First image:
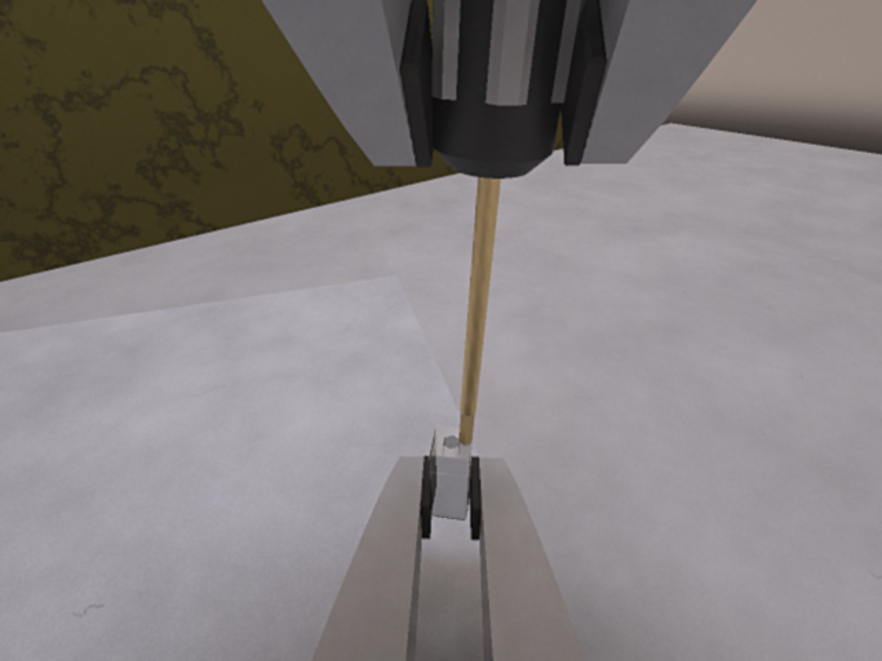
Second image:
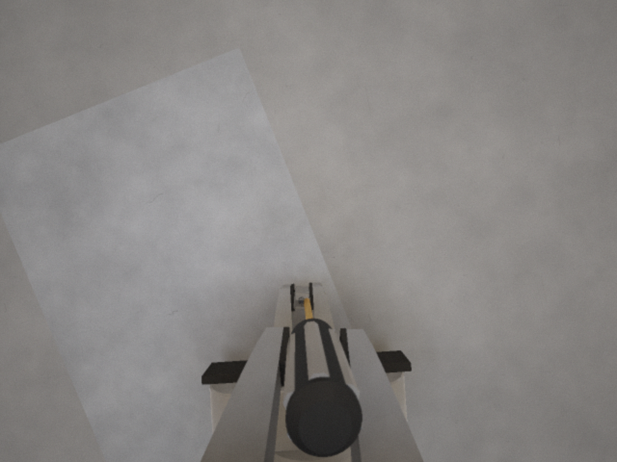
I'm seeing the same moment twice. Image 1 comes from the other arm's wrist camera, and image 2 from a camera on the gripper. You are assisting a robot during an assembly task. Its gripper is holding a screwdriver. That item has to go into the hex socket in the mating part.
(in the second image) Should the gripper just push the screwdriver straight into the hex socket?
Not yet. Swing the screwdriver's back end 2° to the left, pivoting on its leading end. Twist it 3° clockwise, as seen from its back end. Shift the screwdriver 3.2 mm to the left and 0.6 mm toward the bottom of the picture. Then guide it straight in.
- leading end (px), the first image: [465, 440]
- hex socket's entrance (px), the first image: [451, 442]
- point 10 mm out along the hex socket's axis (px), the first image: [451, 411]
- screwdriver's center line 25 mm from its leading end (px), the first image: [473, 357]
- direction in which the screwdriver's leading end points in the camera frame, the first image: [-0.03, 0.82, 0.57]
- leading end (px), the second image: [306, 300]
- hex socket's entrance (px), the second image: [301, 301]
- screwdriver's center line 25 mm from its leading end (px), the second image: [308, 312]
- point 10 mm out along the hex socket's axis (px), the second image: [301, 305]
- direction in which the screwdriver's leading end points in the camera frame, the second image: [-0.04, -0.02, 1.00]
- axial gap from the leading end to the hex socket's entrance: 0.2 mm
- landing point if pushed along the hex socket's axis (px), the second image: [306, 300]
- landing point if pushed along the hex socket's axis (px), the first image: [465, 441]
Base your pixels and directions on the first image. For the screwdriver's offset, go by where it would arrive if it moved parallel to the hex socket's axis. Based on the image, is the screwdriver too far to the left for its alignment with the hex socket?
No
